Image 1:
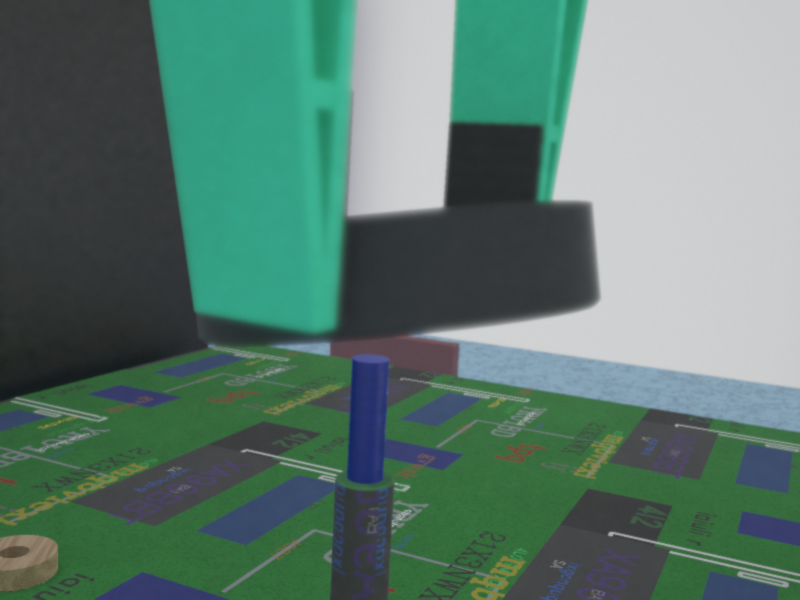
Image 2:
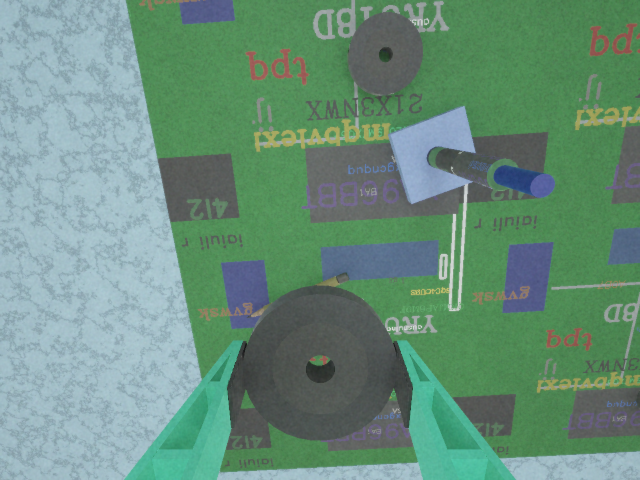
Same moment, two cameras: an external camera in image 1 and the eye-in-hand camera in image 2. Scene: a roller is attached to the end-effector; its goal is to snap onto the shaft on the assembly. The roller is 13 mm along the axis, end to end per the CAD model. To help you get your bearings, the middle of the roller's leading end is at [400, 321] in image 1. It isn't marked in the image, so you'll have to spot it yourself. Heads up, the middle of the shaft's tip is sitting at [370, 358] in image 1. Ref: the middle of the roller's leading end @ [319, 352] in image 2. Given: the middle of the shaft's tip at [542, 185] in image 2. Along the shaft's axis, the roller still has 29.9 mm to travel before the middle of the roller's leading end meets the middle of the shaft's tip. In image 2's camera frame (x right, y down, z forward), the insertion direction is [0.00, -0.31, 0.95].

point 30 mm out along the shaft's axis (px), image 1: [376, 245]
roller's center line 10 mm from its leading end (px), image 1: [393, 247]
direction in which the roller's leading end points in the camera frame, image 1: [0.10, 0.99, 0.04]
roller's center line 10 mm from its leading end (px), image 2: [320, 365]
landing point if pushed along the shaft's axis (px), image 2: [319, 313]
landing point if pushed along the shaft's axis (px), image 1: [389, 530]
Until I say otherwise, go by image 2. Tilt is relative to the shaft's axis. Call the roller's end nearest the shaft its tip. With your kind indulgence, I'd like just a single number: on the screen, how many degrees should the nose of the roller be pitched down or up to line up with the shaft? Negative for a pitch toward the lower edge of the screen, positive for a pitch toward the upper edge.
+11°
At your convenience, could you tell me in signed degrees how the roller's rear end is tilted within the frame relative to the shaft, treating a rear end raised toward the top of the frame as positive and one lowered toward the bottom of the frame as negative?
+11°
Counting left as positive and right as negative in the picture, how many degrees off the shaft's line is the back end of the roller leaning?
-2°
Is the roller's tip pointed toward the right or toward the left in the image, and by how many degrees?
Toward the left, 2°
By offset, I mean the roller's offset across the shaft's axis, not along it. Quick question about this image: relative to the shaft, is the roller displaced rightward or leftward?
It's displaced leftward.
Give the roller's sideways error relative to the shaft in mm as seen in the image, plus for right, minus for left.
-91.3 mm
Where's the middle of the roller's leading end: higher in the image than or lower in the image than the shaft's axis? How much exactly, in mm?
lower, 58.7 mm
